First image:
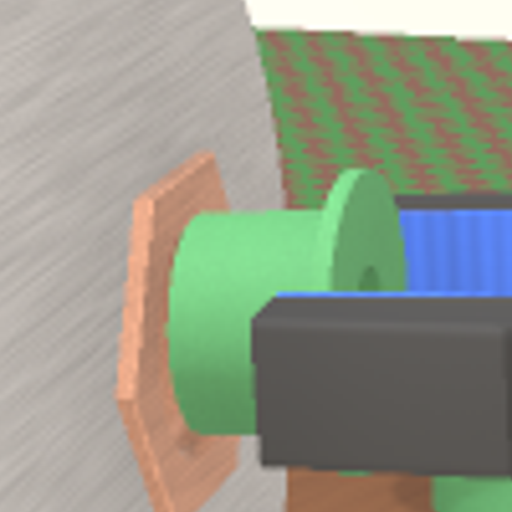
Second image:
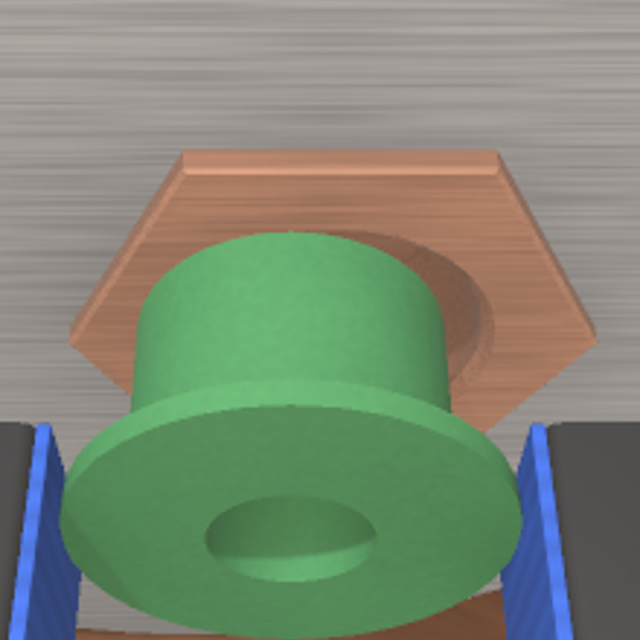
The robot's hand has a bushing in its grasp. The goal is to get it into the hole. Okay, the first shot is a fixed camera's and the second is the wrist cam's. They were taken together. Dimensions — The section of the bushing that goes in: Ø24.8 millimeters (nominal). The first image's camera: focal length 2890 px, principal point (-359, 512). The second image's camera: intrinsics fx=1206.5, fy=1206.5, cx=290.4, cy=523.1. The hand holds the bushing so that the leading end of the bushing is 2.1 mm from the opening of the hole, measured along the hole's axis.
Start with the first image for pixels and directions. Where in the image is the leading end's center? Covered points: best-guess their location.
(203, 323)
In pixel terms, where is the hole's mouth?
(197, 340)
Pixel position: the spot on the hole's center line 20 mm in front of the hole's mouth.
(372, 341)
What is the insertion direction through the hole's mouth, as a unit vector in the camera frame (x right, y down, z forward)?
[-0.88, -0.03, 0.48]
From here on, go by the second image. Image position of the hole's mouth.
(332, 346)
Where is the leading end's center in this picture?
(290, 341)
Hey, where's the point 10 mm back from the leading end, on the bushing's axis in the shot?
(290, 443)
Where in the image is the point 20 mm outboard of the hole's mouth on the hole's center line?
(337, 552)
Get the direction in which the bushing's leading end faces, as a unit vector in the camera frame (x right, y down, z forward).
[0.00, -0.86, 0.51]
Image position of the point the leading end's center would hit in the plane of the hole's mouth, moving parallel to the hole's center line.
(290, 322)
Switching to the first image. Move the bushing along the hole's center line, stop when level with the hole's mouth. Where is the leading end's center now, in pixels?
(185, 323)
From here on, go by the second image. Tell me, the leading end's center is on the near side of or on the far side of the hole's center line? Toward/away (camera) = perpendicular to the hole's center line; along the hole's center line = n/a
Near side
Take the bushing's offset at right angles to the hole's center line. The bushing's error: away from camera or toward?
Toward the camera.
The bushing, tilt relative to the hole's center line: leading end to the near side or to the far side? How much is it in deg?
0.0°
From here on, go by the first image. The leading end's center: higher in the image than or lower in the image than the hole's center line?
Higher
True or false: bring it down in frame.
True
